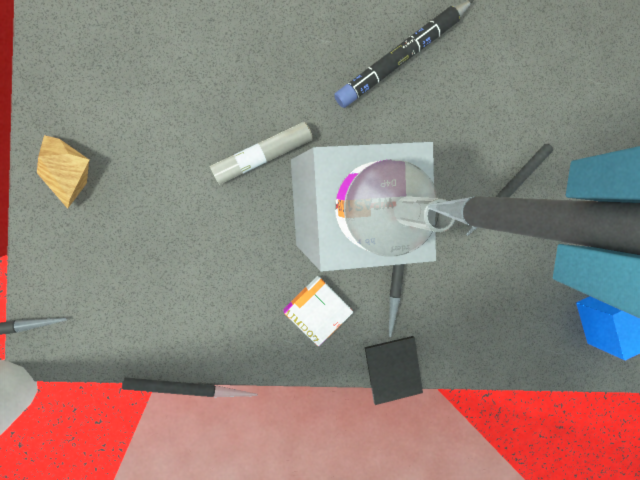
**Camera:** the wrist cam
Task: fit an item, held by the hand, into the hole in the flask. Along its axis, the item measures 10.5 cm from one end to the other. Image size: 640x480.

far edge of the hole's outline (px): x=452, y=217
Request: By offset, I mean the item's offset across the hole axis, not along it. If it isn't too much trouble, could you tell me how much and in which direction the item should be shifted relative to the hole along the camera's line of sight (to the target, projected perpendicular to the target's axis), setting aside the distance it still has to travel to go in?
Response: 5.2 mm away from the camera
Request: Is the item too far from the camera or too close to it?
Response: Too close to the camera, by 5.2 mm.
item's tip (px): x=430, y=206
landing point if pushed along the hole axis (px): x=428, y=206
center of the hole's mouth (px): x=440, y=215
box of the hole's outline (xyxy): [427, 202, 452, 228]
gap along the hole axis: 1.5 mm
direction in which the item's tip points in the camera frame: [-0.17, -0.11, 0.98]
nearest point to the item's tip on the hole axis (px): x=442, y=215
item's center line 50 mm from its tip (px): x=504, y=214
